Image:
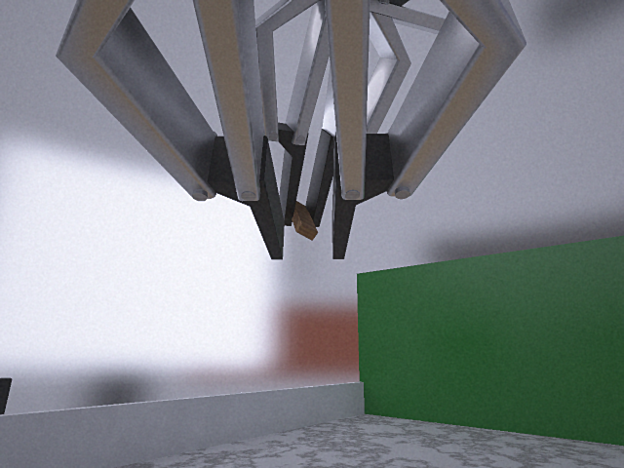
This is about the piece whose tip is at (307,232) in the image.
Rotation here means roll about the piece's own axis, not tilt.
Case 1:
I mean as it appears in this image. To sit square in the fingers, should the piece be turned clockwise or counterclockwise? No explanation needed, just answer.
counterclockwise
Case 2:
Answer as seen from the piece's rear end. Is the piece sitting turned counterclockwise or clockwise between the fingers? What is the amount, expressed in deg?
counterclockwise, 24 deg
